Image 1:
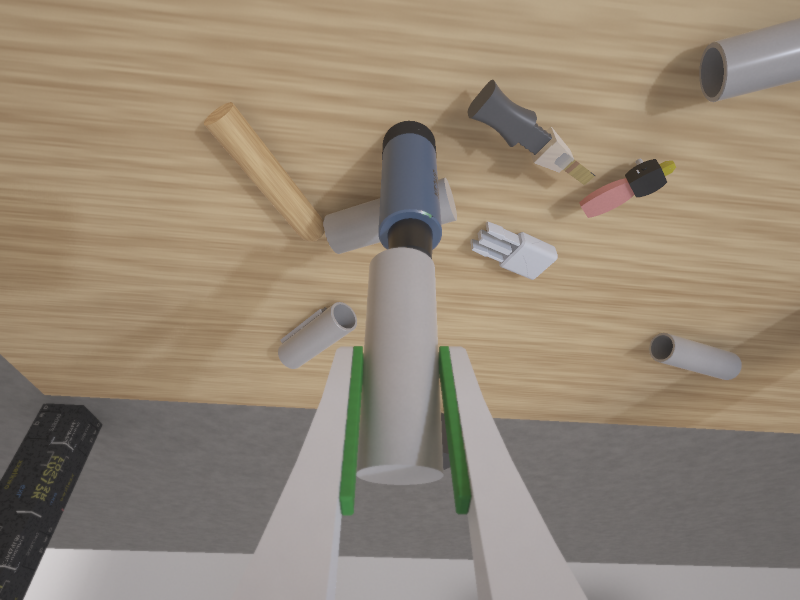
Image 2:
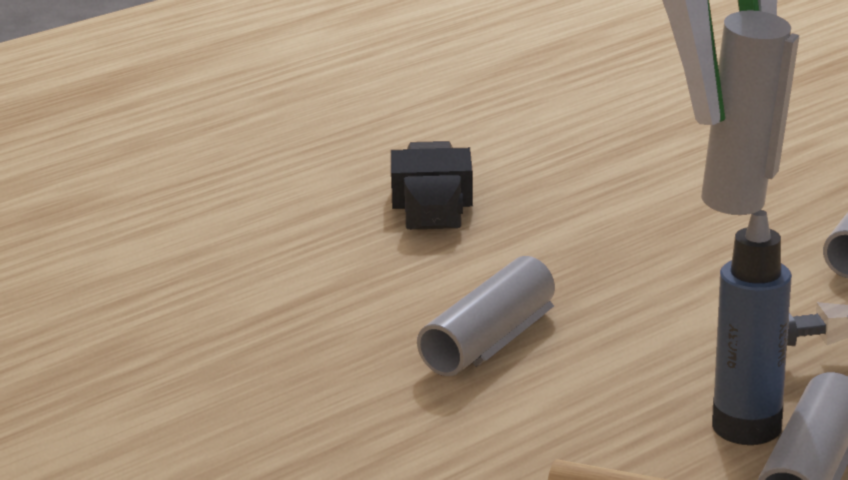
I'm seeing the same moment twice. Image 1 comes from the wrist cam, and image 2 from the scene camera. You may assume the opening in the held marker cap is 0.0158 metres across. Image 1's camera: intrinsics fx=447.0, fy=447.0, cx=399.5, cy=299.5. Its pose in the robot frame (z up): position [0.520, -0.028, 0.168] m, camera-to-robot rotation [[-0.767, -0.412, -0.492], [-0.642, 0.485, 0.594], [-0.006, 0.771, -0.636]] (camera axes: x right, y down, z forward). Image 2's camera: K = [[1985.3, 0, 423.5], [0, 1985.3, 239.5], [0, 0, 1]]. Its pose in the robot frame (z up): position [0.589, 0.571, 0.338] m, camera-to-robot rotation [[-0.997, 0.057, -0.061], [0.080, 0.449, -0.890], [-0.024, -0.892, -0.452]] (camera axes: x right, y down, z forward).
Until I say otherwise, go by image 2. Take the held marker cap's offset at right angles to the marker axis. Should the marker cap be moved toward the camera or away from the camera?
toward the camera
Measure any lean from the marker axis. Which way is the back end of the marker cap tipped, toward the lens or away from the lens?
Toward the lens
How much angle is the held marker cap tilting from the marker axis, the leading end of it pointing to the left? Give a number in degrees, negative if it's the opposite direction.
4
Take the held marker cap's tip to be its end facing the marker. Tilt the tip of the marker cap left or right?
Right
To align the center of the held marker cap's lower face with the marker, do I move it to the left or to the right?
right
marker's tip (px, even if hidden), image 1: (410, 279)
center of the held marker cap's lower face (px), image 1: (401, 268)
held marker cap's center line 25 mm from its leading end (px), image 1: (401, 344)
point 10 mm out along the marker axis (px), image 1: (411, 304)
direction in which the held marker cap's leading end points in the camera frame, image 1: [0.01, -0.83, 0.56]
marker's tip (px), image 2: (759, 212)
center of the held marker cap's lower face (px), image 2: (732, 199)
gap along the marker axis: 3 mm
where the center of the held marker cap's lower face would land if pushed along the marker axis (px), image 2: (732, 207)
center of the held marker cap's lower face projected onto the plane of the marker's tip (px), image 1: (401, 261)
